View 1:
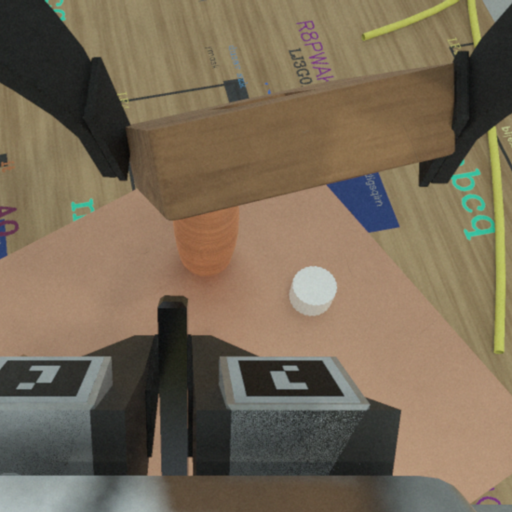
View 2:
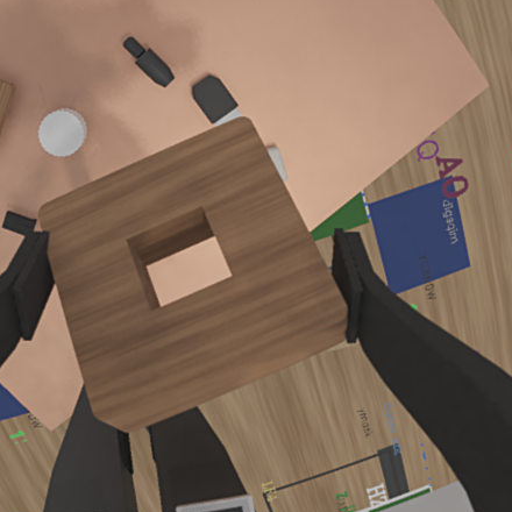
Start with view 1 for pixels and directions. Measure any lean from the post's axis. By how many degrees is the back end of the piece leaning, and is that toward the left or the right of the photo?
11°, toward the left.
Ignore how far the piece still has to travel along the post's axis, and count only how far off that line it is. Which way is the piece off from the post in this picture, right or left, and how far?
Right, 20 mm
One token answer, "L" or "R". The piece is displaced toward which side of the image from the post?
R
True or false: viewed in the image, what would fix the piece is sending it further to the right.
False
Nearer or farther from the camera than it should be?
nearer
